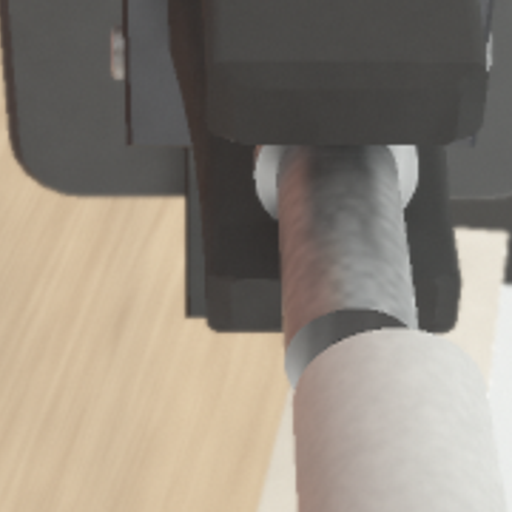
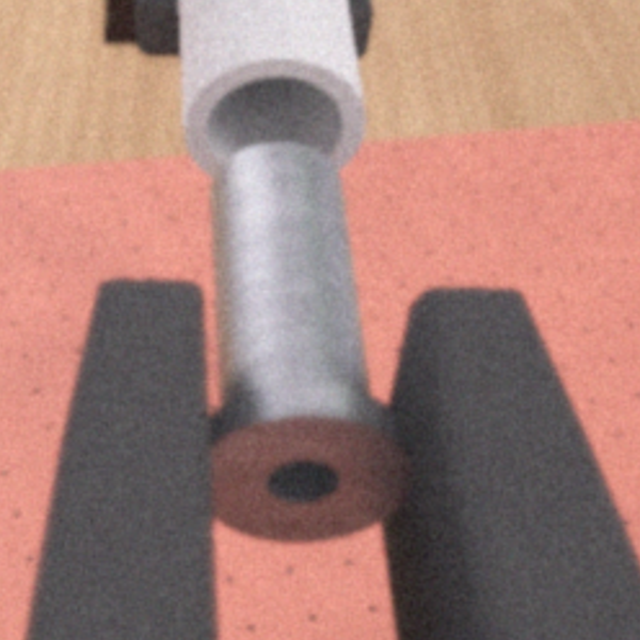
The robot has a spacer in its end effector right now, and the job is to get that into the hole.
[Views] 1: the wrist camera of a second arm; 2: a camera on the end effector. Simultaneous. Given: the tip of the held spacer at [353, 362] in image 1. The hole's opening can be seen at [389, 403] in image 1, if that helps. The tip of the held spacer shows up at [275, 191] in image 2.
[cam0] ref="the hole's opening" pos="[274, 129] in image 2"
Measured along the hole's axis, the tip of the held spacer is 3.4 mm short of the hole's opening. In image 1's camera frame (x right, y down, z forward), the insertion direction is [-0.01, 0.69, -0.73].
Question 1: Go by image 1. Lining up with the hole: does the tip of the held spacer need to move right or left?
Right

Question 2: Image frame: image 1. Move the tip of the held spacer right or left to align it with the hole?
Right
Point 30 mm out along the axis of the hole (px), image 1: [356, 100]
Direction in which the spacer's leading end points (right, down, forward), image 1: [-0.01, 0.69, -0.73]
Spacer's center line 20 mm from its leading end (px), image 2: [302, 481]
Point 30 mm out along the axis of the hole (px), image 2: [318, 581]
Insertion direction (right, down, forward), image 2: [0.02, -0.68, 0.73]
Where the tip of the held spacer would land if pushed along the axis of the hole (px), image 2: [272, 151]
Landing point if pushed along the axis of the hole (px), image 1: [356, 403]
